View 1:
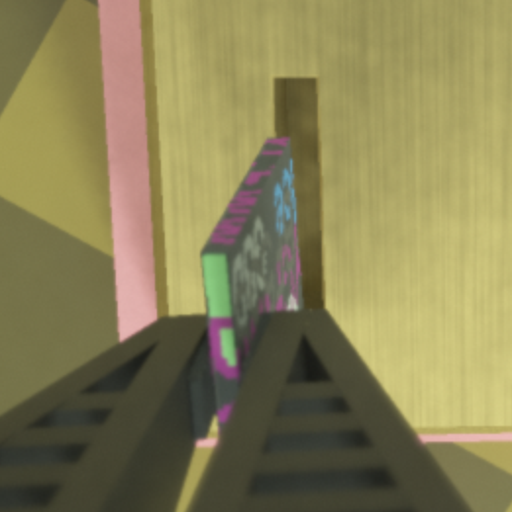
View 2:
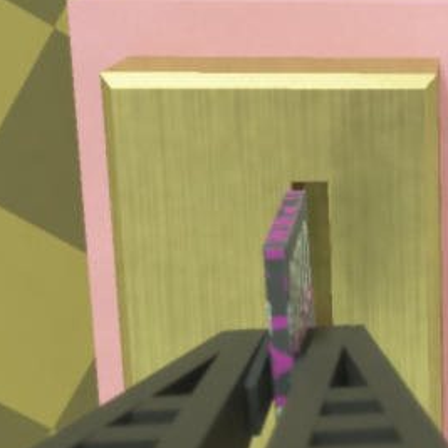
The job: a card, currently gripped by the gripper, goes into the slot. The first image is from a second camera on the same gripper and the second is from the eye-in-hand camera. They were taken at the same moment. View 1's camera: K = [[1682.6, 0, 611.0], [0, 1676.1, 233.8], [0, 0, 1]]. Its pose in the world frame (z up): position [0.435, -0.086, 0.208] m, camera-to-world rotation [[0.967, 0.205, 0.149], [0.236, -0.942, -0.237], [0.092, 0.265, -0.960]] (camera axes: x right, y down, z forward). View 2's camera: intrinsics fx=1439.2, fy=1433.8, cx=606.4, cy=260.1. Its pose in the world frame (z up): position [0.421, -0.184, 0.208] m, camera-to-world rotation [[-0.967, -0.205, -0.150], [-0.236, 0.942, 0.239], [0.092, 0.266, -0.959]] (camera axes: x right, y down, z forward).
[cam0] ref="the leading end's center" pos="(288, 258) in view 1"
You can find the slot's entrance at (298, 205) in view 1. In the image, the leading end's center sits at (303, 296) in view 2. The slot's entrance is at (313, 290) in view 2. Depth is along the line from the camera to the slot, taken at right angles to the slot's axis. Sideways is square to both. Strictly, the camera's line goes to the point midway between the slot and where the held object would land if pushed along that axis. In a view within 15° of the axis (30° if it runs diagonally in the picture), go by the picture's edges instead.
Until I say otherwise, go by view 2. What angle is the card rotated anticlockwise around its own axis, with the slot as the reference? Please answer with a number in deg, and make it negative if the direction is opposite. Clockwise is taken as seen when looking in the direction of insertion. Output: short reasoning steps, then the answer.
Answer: Across its leading end, its midline runs from (294, 296) to (313, 295)
Matched to the slot, that would run from (294, 296) to (313, 296)
So it's rolled about 2° anticlockwise
So: 2

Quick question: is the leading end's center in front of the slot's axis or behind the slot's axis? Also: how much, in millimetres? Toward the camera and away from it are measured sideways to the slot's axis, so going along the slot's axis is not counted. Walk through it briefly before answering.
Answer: View 2: leading end at (303, 296), slot at (313, 290)
View 1: leading end at (288, 258), slot at (298, 205)
Let g be the gap along the axis, d the offset away from view 2's camera, and s the offset to the right in view 2
s ≈ -0.8 mm
In view 2 it looks 1.0 mm out along the axis: 0.3 g + 0.95 d + 0.01 s = 1.0
In view 1 it looks 5.1 mm out along the axis: 0.26 g - 0.96 d - 0.02 s = 5.1
Solving: g = 10.8 mm, d = -2.4 mm
So: In front, 2.4 mm

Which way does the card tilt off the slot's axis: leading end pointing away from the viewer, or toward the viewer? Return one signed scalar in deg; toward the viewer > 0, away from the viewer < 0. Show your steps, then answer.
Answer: If it were straight, the card would be seen about 18° from end-on
It's seen about 14° from end-on
Its back end leans 18 - 14 = 4° toward the viewer, so its leading end points away from the viewer
So: -4
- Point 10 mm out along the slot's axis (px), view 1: (289, 231)
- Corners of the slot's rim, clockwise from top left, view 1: (272, 77), (316, 77), (323, 328), (281, 328)
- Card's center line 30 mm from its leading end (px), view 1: (232, 388)
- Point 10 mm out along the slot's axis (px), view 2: (304, 315)
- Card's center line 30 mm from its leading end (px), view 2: (285, 371)
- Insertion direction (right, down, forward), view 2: [-0.09, -0.27, 0.96]
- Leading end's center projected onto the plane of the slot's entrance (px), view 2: (313, 270)
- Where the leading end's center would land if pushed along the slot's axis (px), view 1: (298, 229)
